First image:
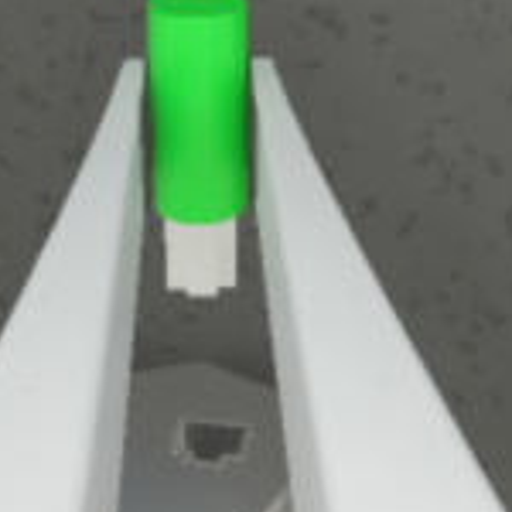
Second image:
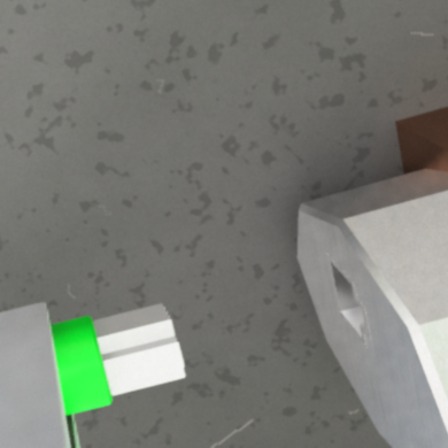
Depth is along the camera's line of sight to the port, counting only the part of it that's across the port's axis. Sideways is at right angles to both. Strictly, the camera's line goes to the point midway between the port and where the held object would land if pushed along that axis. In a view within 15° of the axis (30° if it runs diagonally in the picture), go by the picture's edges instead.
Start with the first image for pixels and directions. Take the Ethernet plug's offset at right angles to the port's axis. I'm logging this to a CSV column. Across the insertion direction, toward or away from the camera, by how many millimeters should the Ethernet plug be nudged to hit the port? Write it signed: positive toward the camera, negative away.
1.3
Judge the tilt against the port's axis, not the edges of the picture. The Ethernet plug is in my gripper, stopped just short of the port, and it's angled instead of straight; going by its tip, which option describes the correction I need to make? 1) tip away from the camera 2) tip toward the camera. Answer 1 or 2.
2
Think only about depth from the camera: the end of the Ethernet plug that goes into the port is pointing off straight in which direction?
Away from the camera
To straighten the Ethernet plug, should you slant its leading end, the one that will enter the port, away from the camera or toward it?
toward
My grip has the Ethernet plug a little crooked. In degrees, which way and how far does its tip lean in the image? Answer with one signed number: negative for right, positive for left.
2.5°
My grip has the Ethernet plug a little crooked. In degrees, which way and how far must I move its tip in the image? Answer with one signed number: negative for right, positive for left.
-2.5°
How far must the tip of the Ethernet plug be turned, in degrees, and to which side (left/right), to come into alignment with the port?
2.5 degrees, right
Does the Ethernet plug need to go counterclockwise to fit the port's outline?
No
